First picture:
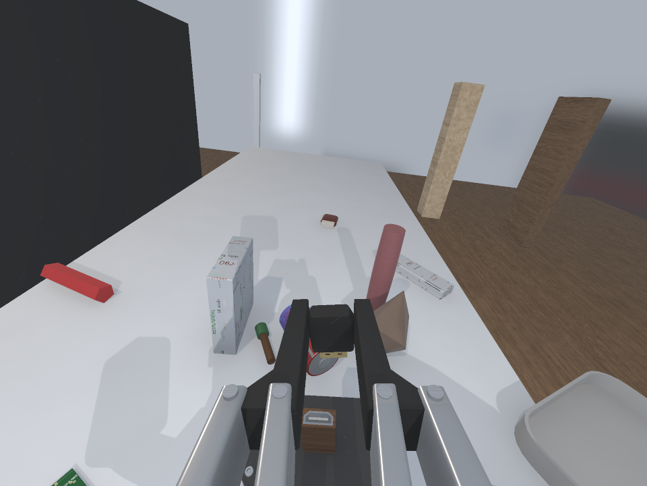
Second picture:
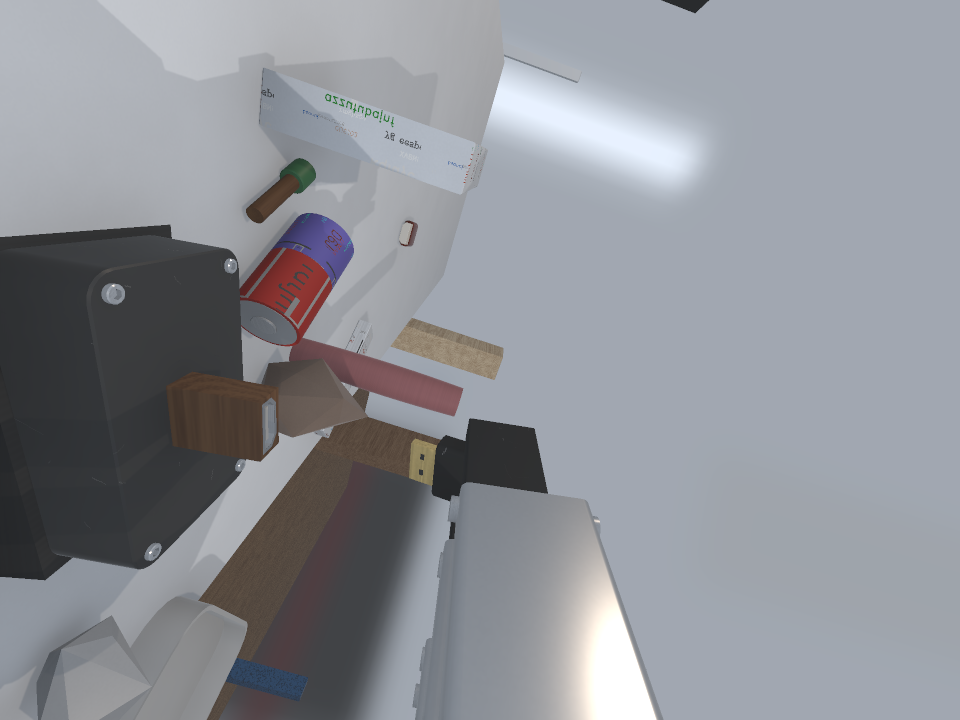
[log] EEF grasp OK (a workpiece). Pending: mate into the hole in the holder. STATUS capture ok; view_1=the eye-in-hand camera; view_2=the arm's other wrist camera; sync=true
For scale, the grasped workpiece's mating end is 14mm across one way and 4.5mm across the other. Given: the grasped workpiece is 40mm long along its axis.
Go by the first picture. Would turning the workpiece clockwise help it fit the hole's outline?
Yes.
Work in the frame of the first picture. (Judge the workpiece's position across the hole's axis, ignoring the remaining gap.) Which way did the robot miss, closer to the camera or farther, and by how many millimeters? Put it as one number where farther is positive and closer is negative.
+8.0 mm
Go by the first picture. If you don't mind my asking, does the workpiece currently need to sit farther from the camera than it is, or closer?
closer
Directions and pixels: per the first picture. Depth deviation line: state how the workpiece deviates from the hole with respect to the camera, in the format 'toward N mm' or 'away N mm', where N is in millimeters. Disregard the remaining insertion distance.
away 8.0 mm
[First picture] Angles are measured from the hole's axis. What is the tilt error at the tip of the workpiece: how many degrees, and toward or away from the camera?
14° away from the camera
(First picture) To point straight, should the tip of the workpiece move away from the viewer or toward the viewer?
toward
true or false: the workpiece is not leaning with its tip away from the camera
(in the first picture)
false
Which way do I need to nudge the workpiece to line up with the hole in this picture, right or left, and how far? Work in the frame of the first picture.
Left, 9.8 mm
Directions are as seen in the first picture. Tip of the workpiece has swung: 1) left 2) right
2
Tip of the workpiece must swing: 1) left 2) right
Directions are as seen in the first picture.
1
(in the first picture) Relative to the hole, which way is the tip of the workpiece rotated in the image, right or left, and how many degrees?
Right, 3 degrees
